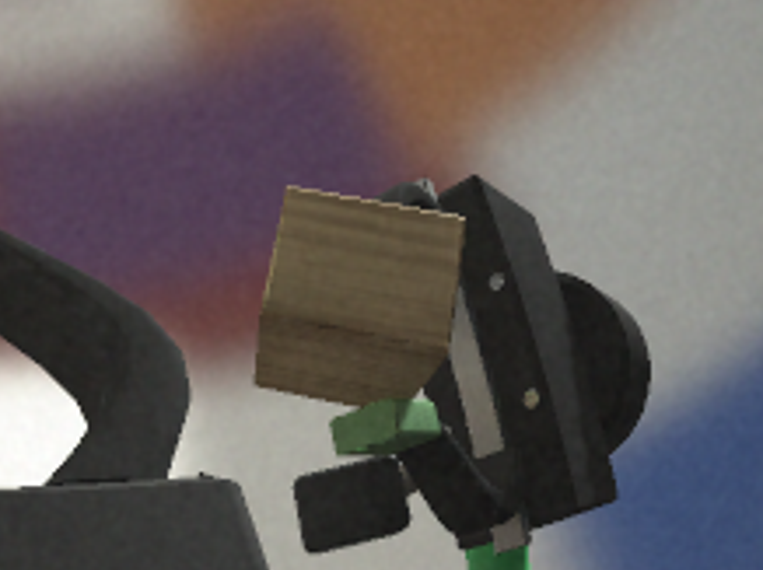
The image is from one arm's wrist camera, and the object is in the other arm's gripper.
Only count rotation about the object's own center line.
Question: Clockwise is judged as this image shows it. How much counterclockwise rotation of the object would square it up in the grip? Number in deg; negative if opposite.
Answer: +25.4

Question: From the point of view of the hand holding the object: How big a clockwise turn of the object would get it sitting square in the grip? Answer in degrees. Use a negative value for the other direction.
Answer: +25.4

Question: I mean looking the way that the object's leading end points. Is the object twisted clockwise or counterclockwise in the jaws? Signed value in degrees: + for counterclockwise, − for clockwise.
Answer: +25.4

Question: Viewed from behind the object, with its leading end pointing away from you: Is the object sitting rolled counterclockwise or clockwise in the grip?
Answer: counterclockwise
